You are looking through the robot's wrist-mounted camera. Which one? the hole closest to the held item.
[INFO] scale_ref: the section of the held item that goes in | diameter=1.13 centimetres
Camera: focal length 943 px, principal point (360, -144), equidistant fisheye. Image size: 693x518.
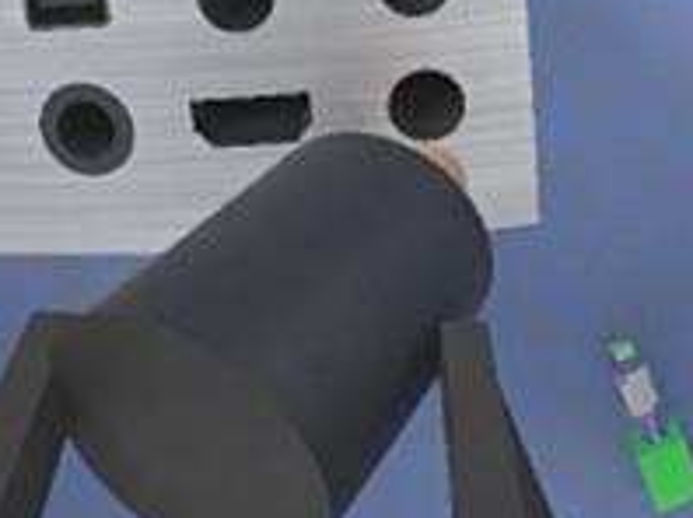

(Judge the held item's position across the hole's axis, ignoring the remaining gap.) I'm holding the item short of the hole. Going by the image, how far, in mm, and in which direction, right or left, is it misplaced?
1 mm, left
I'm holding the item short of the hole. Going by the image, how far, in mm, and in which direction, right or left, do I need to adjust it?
1 mm, right
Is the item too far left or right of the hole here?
left
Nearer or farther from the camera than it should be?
farther
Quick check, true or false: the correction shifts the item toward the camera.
True
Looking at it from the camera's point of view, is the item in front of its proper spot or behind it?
behind
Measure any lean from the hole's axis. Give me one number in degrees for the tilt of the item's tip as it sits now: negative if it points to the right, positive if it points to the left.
-26°
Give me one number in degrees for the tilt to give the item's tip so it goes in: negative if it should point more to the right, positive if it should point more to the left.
+26°
